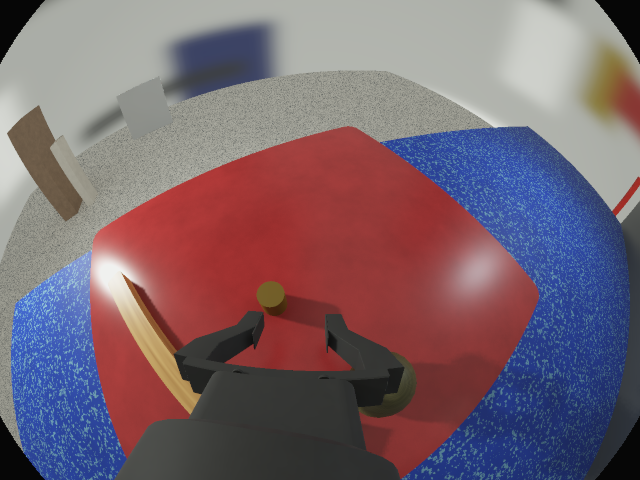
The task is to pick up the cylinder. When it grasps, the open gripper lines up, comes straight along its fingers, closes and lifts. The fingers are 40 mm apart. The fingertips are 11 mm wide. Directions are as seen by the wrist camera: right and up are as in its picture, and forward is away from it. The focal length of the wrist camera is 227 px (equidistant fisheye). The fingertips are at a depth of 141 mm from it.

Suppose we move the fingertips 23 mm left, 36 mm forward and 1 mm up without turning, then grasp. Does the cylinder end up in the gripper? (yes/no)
no

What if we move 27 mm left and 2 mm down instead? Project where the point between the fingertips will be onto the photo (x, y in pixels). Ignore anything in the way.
[254, 321]

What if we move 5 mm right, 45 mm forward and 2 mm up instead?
[305, 300]
